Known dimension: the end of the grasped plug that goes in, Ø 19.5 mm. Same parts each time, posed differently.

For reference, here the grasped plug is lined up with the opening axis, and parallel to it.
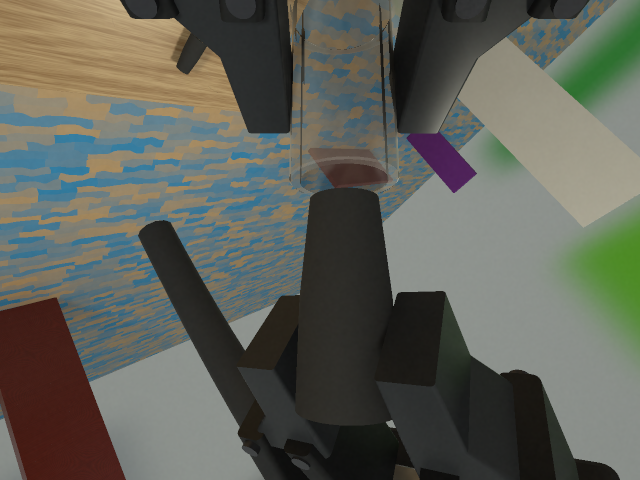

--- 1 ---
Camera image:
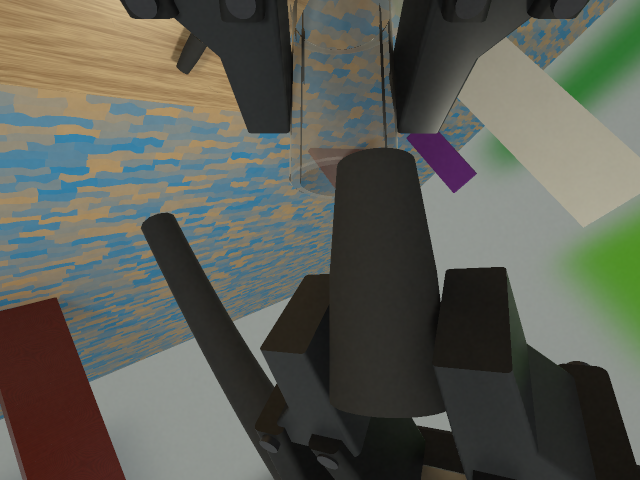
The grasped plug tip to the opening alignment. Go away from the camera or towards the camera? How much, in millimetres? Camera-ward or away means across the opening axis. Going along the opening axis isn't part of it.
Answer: away, 8.8 mm

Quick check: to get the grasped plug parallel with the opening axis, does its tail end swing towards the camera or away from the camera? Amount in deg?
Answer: 0°
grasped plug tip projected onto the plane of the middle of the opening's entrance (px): (375, 164)
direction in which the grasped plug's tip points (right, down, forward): [-0.02, -0.98, 0.21]

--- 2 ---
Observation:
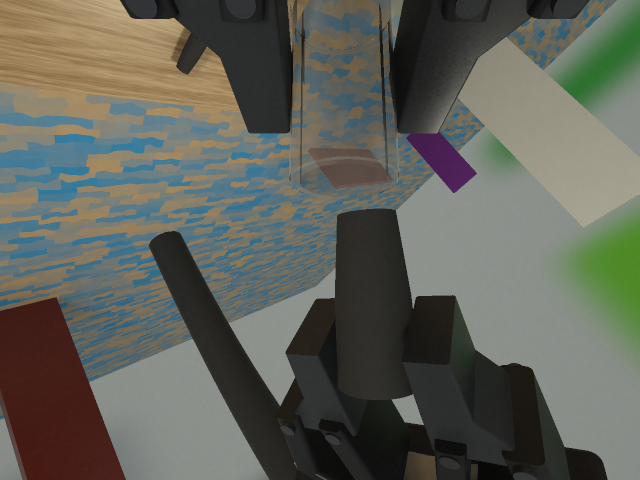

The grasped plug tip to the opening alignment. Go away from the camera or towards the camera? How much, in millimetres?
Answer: towards, 13.8 mm

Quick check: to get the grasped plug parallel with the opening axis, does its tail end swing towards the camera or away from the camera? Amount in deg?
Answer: towards, 8°
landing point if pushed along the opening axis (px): (365, 200)
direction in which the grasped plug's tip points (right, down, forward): [-0.06, -0.99, 0.08]
